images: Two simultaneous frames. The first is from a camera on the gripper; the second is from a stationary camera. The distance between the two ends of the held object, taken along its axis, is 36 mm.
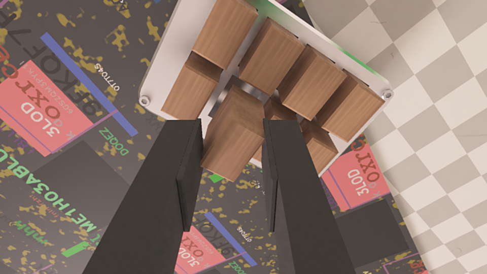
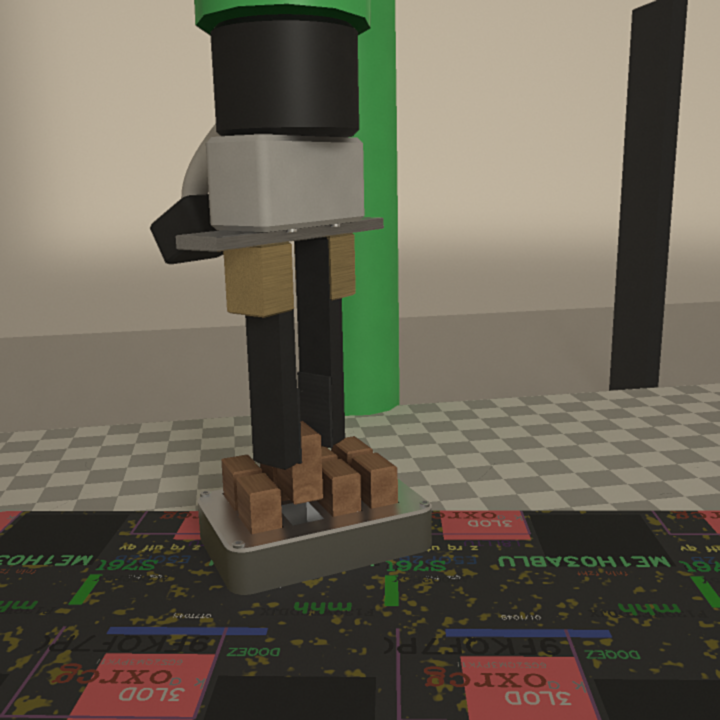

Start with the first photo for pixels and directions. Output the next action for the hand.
Shift the held object 0.5 mm left. Then push it straight in.
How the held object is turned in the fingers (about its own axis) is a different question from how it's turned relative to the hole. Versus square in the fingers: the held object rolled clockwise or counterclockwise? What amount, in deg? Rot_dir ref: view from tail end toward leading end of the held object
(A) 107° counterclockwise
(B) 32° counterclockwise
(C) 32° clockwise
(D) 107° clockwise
C
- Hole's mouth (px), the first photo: [234, 104]
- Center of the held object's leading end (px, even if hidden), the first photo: [234, 112]
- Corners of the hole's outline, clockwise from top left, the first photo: [232, 74], [261, 91], [235, 130], [207, 115]
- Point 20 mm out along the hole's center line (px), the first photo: [232, 120]
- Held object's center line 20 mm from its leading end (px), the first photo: [233, 132]
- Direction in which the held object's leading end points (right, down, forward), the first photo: [0.00, -0.49, 0.87]
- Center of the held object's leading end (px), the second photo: [300, 494]
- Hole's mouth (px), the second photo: [299, 512]
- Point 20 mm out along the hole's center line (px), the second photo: [298, 477]
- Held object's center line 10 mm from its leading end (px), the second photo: [299, 476]
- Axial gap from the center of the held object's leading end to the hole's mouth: 10.4 mm
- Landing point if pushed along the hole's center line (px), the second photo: [300, 512]
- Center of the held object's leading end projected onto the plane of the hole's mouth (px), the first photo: [235, 104]
